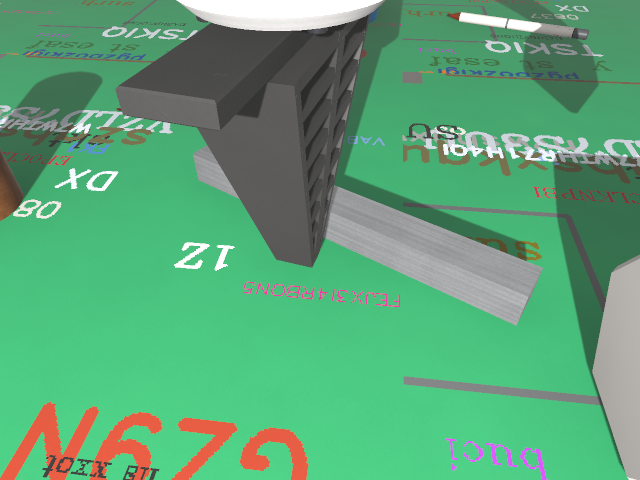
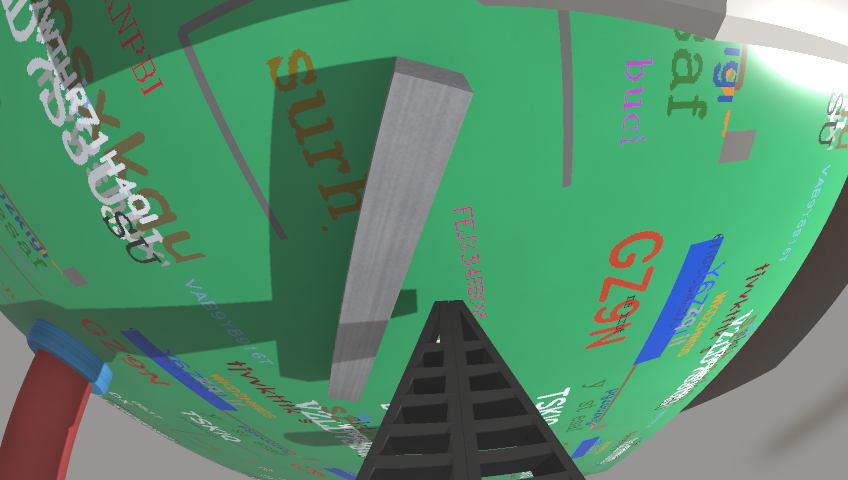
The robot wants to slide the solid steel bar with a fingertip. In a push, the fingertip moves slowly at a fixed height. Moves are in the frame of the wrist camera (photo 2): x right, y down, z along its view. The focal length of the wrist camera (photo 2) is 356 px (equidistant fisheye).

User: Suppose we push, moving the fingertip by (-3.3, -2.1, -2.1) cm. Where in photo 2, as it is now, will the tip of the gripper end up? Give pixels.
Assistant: (346, 259)

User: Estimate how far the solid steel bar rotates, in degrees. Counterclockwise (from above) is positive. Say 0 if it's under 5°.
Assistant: 18
